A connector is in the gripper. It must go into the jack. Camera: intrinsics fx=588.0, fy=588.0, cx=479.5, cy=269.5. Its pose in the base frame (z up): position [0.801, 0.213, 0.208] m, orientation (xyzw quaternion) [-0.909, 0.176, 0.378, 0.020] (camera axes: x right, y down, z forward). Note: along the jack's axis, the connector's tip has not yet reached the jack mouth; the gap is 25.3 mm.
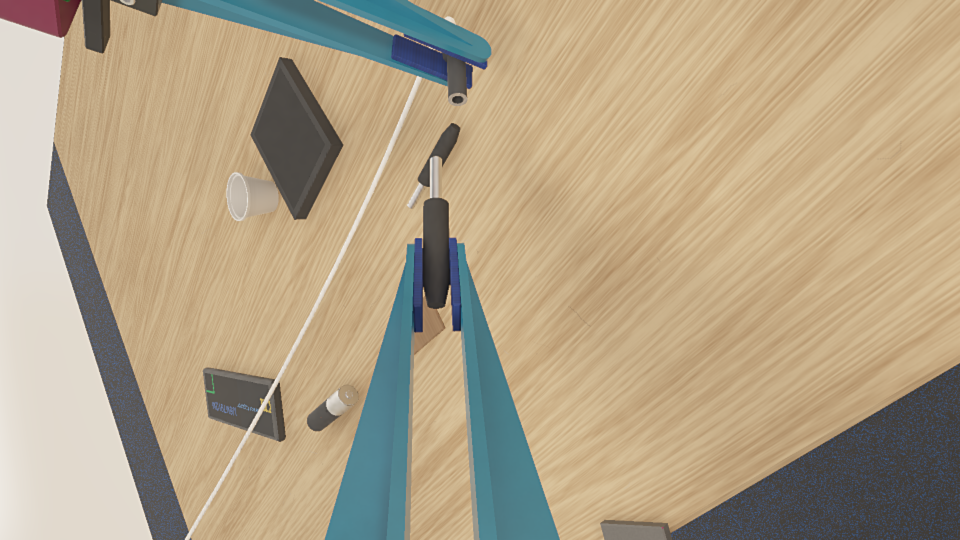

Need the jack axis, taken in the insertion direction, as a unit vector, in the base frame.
[0.00, 0.94, -0.34]
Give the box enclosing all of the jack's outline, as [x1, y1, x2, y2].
[451, 95, 463, 103]
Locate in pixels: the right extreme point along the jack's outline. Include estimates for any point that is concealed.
(463, 99)
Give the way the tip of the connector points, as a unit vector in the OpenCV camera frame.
[-0.03, -0.91, 0.41]
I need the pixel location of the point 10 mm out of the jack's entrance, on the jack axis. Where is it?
(458, 122)
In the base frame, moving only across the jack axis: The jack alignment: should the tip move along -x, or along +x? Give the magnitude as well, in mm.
5 mm +x
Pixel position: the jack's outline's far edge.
(457, 103)
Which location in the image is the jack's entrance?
(457, 99)
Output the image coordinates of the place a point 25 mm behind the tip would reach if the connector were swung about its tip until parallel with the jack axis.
(437, 223)
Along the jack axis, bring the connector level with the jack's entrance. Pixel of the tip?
(434, 99)
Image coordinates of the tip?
(436, 158)
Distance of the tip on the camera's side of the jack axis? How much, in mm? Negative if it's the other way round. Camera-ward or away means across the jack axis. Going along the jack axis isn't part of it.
1
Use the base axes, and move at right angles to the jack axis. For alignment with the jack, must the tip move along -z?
Yes
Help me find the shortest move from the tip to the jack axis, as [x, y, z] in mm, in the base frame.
[4.8, -2.3, -6.3]
